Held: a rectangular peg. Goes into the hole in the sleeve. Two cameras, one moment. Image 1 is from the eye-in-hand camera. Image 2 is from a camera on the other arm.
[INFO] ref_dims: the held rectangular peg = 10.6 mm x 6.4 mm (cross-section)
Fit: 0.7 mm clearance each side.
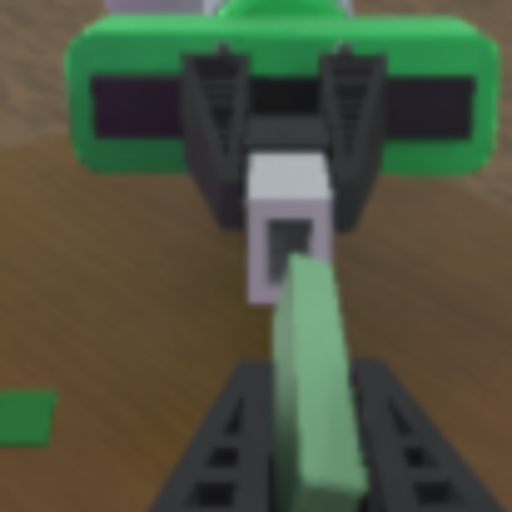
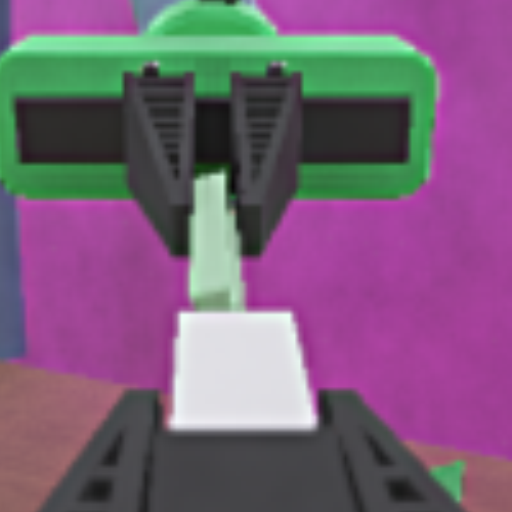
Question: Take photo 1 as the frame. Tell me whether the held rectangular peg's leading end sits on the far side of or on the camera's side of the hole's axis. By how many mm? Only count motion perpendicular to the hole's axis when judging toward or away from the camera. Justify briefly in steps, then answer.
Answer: Photo 1: tip at (302, 288), hole at (289, 252)
Photo 2: tip at (219, 322), hole at (234, 381)
Let g be the gap along the axis, d the offset away from photo 1's camera, and s the offset to the right in photo 1
s ≈ 1.8 mm
In photo 1 it looks 5.7 mm out along the axis: 0.28 g + 0.96 d - 0.02 s = 5.7
In photo 2 it looks 8.9 mm out along the axis: 0.36 g - 0.92 d + 0.12 s = 8.9
Solving: g = 22.6 mm, d = -0.6 mm
Final answer: camera's side, 0.6 mm
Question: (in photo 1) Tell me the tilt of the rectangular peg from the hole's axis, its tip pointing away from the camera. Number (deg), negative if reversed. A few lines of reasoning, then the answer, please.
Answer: Tip at (302, 288)
50 mm back along its center line: (311, 417)
If it were straight, that would be at (311, 423)
The difference has a component of 6.3 px towards the camera
At about 7.81 px/mm, that's 6.3 / 7.81 = 0.8 mm
Its rear end leans asin(0.8 / 50) = 1° that way, so its tip points away from the camera
Final answer: +1
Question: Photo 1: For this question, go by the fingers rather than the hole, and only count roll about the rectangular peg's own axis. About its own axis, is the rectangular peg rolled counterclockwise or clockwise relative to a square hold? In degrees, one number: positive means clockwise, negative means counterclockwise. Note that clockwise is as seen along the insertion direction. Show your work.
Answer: Across its tip, its midline runs from (286, 285) to (317, 292)
Square in the fingers, that would run from (285, 288) to (318, 288)
So it's rolled about 15° clockwise
Final answer: +15
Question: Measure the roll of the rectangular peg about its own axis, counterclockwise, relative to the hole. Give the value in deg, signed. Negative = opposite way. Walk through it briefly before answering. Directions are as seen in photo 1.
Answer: Across its tip, its midline runs from (286, 285) to (317, 292)
Matched to the hole, that would run from (285, 288) to (318, 288)
So it's rolled about 15° clockwise
Final answer: -15
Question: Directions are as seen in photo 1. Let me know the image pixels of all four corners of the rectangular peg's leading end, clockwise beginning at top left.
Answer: (294, 256), (325, 264), (310, 320), (278, 312)
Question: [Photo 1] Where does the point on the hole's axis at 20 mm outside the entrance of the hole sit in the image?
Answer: (290, 288)
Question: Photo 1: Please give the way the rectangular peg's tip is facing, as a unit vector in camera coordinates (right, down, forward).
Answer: [-0.03, -0.41, 0.91]
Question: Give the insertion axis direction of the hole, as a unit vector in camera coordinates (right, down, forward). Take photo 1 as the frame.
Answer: [-0.03, -0.42, 0.91]
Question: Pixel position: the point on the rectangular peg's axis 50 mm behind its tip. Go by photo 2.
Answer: (216, 233)
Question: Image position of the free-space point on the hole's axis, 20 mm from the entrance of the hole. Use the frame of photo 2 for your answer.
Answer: (231, 332)
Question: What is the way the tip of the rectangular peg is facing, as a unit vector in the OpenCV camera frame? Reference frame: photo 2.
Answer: [0.00, 0.44, -0.90]
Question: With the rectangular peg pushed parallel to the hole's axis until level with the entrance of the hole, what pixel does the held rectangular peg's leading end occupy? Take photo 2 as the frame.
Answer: (221, 376)
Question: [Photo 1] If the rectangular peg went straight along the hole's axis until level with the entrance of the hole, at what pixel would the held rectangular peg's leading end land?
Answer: (299, 248)
